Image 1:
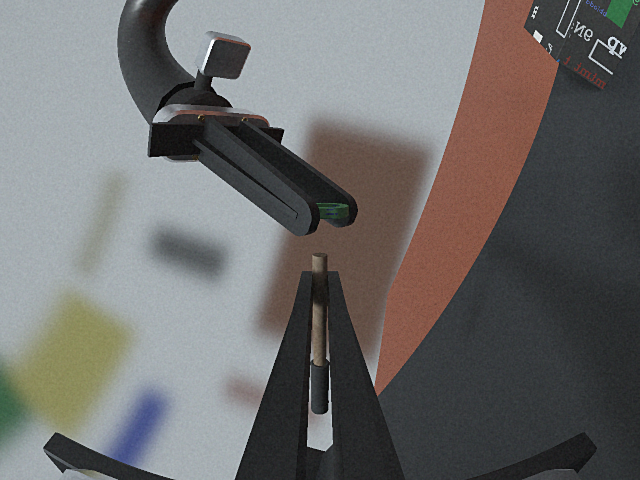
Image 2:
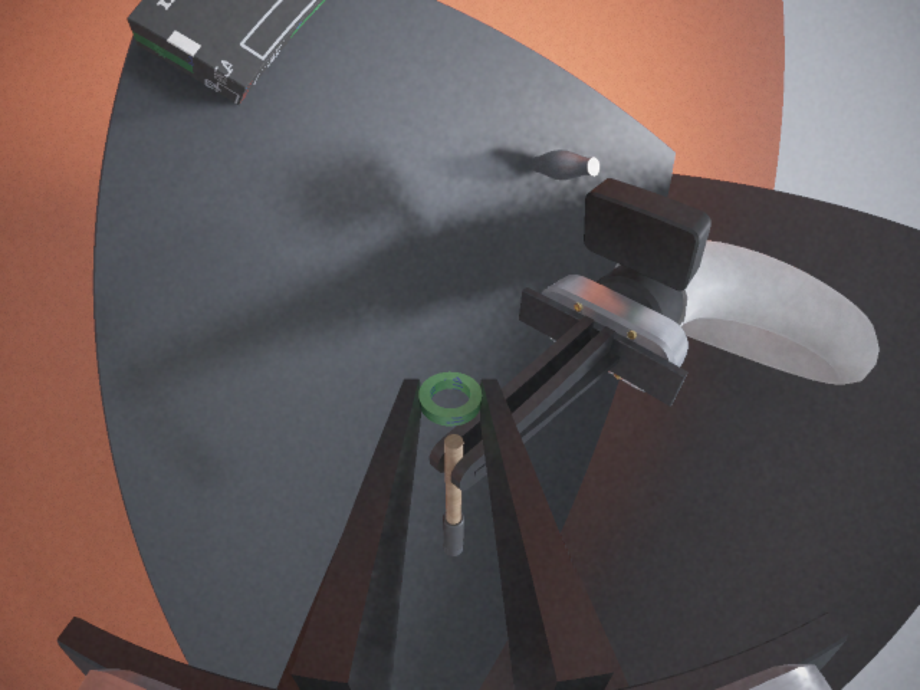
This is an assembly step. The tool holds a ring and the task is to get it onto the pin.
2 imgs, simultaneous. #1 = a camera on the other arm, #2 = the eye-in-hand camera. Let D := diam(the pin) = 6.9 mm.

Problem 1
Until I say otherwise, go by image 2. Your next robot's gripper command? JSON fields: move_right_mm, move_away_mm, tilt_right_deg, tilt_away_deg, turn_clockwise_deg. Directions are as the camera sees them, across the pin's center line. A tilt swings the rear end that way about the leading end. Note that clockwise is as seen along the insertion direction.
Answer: {"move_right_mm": 1.2, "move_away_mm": -2.1, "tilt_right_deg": 0, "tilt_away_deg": 0, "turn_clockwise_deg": 0}
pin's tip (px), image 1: [320, 254]
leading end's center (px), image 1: [325, 215]
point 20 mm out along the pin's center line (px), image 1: [320, 211]
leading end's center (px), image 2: [450, 402]
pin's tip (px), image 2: [453, 441]
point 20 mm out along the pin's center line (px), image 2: [454, 404]
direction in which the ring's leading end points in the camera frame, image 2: [-0.01, 0.77, 0.64]
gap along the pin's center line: 18.5 mm
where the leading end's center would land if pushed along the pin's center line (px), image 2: [450, 436]
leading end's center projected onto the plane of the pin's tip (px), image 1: [325, 255]
